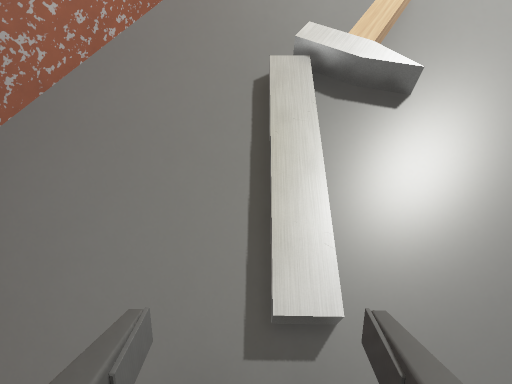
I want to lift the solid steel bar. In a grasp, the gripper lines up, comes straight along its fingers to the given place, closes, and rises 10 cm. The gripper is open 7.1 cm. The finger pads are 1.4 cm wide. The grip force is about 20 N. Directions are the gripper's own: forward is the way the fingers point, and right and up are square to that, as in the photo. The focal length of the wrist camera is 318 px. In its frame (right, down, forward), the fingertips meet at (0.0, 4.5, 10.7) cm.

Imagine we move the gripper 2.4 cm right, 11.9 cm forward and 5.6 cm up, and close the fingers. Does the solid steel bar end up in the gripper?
Yes

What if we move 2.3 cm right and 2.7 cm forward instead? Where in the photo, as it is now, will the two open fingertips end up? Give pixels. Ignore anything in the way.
(228, 281) and (398, 282)

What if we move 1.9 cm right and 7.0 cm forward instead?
(227, 237) and (357, 238)

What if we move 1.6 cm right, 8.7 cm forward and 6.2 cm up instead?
(222, 120) and (352, 120)

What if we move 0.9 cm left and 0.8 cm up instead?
(122, 303) and (338, 304)

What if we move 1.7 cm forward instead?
(166, 293) and (348, 294)

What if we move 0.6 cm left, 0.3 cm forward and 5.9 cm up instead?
(117, 146) and (358, 147)

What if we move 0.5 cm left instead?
(135, 324) and (346, 326)
